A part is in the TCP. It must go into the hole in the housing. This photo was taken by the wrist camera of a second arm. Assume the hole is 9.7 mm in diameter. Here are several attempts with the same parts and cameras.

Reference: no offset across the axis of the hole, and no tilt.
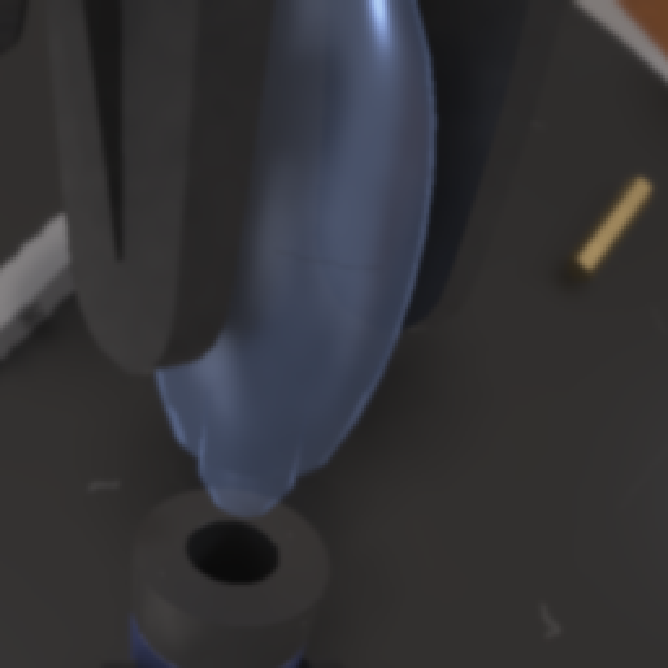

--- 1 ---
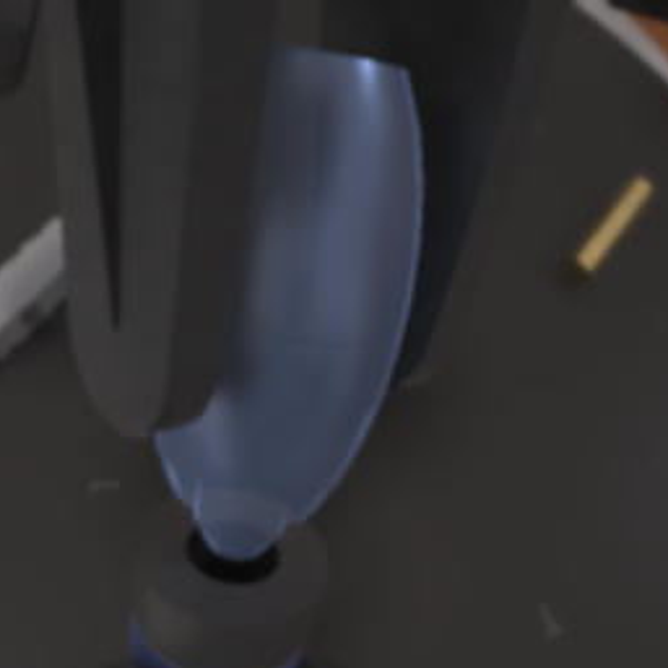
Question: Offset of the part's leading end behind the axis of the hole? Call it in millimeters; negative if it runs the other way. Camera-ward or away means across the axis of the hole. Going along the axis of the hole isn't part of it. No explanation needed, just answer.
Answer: 0

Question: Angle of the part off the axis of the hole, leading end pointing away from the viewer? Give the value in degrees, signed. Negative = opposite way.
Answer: 0

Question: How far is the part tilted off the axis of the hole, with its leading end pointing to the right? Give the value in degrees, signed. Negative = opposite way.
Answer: 0

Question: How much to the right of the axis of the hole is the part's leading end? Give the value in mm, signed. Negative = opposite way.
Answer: 0

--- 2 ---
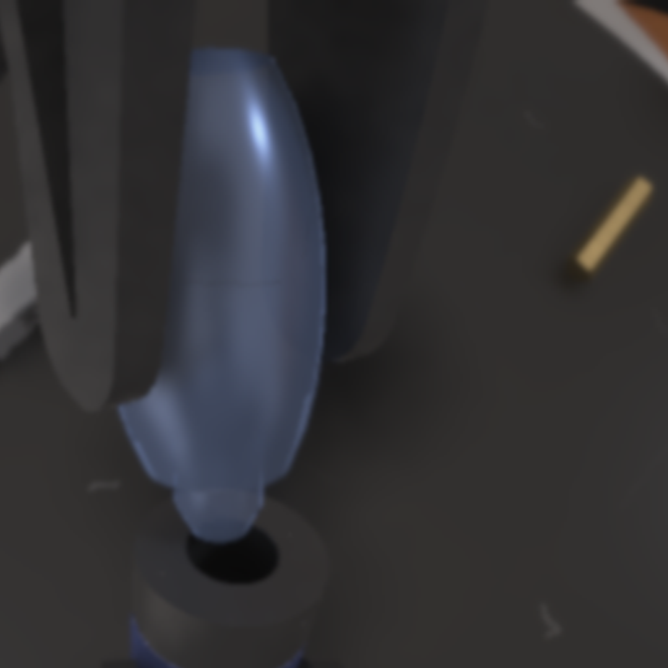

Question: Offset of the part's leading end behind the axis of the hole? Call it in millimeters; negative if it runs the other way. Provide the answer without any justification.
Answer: 2

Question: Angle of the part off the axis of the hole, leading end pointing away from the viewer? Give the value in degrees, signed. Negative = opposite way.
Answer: -10

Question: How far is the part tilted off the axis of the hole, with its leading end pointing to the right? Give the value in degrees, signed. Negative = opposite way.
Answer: 9

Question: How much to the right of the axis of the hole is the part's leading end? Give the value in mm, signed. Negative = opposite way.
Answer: -2

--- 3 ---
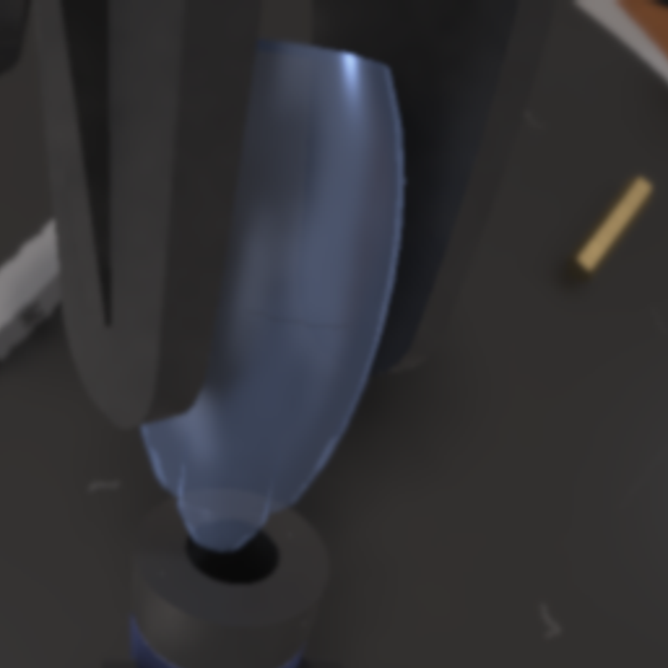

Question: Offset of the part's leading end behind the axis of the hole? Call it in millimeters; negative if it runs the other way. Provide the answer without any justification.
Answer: 1

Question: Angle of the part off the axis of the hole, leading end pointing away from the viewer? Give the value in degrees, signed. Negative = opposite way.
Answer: -2

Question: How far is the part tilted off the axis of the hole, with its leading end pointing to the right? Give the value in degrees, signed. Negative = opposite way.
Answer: -1

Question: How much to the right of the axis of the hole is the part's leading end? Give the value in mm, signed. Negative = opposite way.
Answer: -2
